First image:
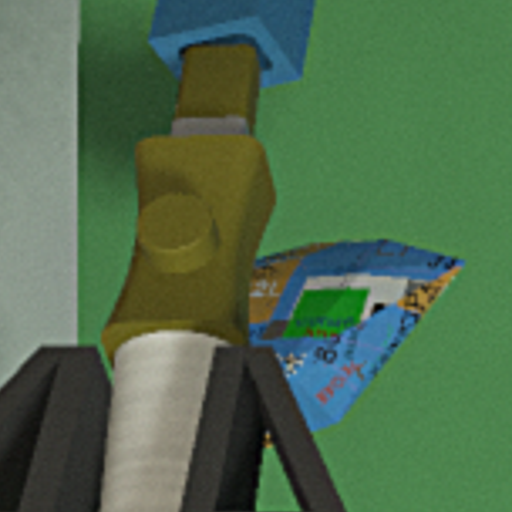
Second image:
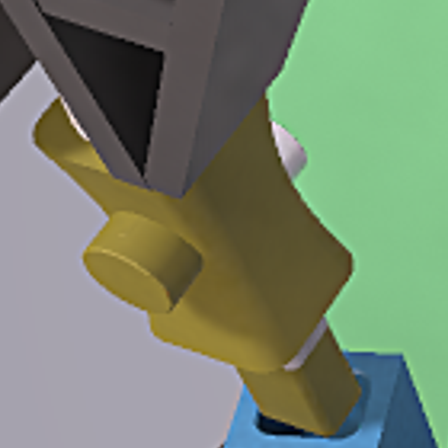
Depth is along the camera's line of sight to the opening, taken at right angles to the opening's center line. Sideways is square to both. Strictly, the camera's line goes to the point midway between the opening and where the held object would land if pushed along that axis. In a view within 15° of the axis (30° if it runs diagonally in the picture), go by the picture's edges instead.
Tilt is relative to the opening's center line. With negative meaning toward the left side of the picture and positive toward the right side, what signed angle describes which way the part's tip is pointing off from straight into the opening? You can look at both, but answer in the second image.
+2.3°

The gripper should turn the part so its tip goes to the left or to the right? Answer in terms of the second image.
So the tip goes to the left.

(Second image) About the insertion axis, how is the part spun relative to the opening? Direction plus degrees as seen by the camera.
CW 17.7°

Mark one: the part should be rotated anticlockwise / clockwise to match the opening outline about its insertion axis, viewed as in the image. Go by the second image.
anticlockwise
